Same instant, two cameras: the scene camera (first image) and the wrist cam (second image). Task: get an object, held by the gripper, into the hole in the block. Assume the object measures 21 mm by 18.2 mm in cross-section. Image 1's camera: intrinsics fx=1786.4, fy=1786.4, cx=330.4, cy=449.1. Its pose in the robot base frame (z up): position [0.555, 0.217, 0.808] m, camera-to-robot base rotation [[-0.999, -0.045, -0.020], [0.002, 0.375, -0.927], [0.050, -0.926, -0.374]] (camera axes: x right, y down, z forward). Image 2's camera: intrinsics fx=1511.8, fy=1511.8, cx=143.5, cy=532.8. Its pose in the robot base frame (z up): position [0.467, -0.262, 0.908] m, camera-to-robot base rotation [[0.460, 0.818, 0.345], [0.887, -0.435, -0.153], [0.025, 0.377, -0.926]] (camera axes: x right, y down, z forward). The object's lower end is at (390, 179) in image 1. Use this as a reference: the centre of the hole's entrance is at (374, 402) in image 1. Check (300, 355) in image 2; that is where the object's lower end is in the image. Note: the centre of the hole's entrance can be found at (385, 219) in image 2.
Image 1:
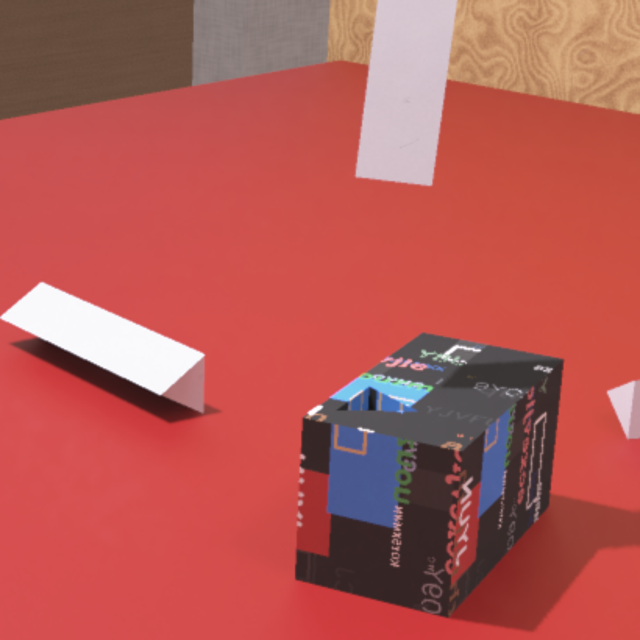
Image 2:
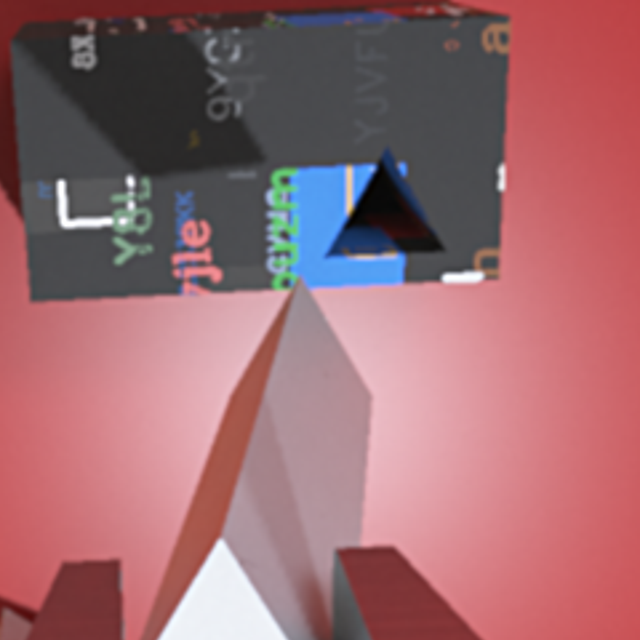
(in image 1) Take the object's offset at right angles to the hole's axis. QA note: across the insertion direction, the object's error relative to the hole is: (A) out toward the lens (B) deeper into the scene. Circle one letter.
B

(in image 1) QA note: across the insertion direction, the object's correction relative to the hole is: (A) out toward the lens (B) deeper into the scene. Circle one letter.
A

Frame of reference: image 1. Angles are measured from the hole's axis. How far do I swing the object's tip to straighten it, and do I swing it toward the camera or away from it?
10°, away from the camera
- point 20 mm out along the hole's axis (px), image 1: (378, 332)
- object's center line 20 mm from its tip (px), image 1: (400, 105)
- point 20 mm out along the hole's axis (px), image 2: (406, 241)
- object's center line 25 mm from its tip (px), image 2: (287, 408)
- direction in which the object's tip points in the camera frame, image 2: [0.16, -0.38, 0.91]
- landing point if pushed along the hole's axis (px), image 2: (262, 272)
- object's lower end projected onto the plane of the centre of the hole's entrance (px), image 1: (378, 373)

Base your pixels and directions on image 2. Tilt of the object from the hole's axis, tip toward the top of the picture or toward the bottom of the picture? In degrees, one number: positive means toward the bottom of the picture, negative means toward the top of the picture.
-1
